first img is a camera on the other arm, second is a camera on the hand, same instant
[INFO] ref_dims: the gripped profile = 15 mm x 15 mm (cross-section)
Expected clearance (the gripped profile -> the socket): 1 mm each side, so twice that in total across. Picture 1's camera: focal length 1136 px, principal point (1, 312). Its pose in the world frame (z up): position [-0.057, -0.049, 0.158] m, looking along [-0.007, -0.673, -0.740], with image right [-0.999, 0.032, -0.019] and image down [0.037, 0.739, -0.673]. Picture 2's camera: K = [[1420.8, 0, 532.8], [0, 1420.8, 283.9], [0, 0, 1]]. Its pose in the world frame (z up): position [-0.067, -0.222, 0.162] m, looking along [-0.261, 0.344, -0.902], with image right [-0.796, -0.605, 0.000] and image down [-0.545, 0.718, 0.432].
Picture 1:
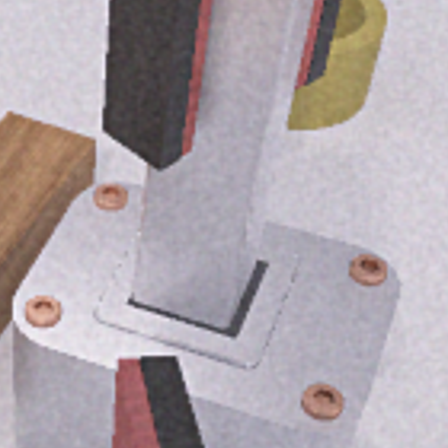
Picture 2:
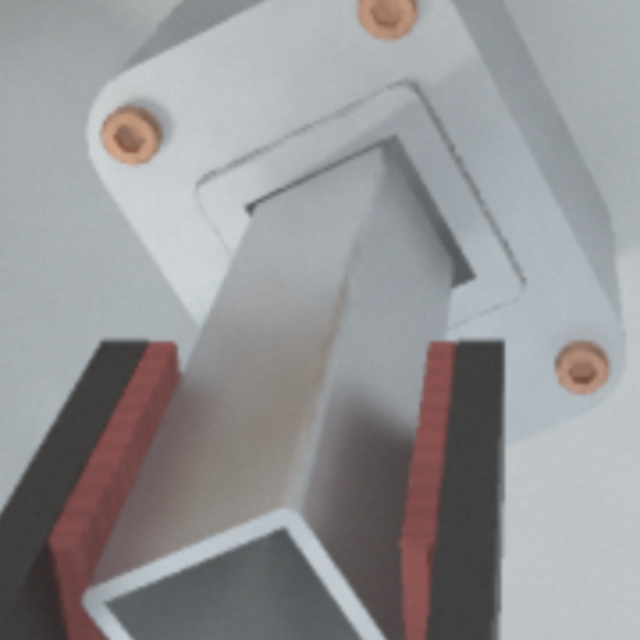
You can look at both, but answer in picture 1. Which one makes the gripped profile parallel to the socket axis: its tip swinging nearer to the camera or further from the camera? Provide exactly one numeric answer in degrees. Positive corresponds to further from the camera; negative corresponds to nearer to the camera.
0

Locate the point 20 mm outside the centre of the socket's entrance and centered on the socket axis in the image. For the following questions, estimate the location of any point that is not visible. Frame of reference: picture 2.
(336, 336)

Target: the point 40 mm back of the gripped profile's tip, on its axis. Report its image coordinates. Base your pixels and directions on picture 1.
(230, 60)

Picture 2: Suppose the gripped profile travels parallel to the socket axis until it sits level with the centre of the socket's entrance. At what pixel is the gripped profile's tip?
(355, 237)

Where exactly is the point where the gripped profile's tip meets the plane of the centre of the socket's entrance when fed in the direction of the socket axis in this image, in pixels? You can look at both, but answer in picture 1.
(193, 283)

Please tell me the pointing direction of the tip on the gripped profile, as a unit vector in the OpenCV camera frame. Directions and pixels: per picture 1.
[0.01, 0.67, 0.74]

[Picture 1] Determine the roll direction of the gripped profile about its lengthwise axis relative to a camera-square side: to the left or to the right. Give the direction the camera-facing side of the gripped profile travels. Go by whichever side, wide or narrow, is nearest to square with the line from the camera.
Left

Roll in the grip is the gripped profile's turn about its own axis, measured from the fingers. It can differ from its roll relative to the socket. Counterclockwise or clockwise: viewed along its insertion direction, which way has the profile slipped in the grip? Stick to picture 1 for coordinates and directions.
It has slipped counterclockwise in the grip.

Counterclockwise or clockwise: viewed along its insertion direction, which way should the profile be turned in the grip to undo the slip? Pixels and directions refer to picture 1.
It should be turned clockwise in the grip.

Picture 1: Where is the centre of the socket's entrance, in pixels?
(198, 283)

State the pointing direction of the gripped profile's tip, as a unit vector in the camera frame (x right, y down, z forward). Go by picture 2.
[0.00, -0.44, 0.90]

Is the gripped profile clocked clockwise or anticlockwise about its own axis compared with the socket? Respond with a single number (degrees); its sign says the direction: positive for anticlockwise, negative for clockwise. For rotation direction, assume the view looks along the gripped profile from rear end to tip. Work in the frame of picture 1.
0

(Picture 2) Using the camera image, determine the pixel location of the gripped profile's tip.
(354, 239)

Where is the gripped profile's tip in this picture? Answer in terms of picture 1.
(193, 281)

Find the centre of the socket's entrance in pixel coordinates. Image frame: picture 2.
(361, 242)

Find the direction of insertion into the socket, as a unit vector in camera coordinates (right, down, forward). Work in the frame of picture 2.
[0.00, -0.43, 0.90]

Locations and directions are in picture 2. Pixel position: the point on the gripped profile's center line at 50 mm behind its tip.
(272, 549)

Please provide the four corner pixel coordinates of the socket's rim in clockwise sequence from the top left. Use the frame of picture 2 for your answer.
(243, 205), (396, 133), (477, 278), (329, 344)
